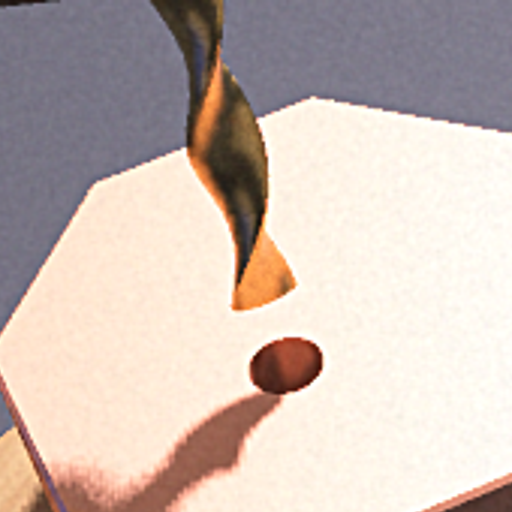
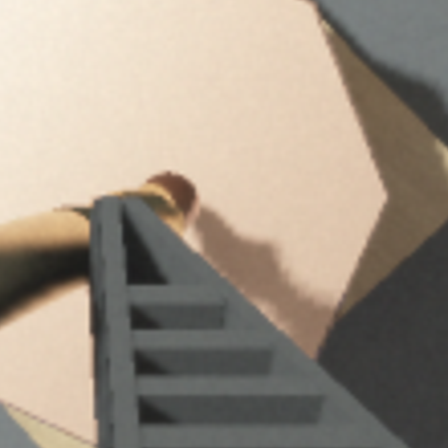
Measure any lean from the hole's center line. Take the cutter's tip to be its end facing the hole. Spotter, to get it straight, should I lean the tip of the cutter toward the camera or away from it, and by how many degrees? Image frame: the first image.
Away from the camera, 14°
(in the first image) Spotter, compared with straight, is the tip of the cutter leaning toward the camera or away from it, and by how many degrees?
Toward the camera, 14°
